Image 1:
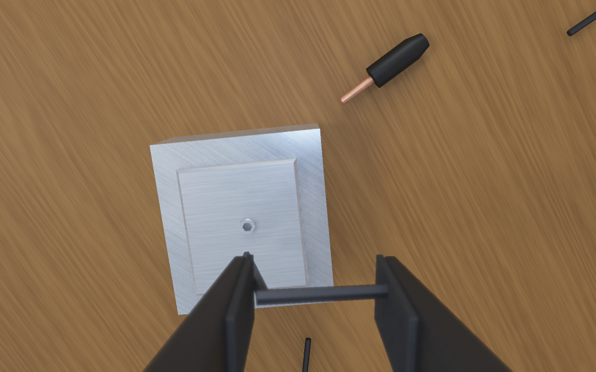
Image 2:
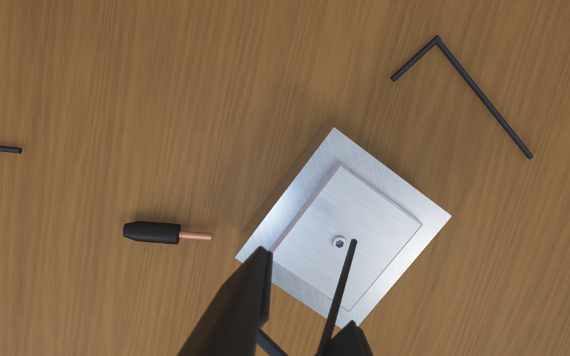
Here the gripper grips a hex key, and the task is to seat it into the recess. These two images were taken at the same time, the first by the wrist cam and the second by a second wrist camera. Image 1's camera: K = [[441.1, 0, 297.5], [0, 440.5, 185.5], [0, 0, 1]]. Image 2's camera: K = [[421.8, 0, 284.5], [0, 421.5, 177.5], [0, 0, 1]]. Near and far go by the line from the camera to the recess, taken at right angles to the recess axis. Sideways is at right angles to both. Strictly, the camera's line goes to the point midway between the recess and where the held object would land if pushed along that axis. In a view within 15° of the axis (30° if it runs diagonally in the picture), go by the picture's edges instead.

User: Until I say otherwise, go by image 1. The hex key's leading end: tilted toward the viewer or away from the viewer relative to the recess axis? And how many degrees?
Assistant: 17.6 degrees away
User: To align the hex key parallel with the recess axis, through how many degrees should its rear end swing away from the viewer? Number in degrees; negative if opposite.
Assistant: 17.6
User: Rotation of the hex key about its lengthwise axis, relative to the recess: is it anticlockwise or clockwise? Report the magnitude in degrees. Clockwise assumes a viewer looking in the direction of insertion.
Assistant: Hard to tell from this view: somewhere between 19.0 degrees clockwise and 13.0 degrees anticlockwise. I'd look again from closer, or from another side.
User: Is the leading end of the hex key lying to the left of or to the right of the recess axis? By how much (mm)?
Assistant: 3.8 mm right
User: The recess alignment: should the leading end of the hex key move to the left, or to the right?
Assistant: Left
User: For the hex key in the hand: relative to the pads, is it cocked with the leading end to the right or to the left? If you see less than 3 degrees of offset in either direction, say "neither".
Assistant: Left
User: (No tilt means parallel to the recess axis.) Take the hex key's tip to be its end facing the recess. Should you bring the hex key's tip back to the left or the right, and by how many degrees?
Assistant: The right, 3.7°
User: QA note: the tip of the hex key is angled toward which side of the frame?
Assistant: Left
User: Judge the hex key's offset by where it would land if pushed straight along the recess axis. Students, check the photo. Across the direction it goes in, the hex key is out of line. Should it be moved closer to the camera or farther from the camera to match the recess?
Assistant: Closer
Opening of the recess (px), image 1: [247, 227]
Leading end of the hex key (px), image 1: [246, 255]
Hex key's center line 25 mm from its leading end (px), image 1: [250, 262]
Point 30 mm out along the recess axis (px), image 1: [236, 253]
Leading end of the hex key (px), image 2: [354, 241]
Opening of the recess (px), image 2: [339, 244]
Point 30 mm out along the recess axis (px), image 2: [351, 273]
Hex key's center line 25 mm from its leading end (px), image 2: [345, 270]
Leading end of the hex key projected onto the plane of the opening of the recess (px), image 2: [348, 231]
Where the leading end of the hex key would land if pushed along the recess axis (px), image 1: [250, 243]
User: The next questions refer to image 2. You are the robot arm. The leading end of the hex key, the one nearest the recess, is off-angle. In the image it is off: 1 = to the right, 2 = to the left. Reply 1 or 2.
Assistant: 1
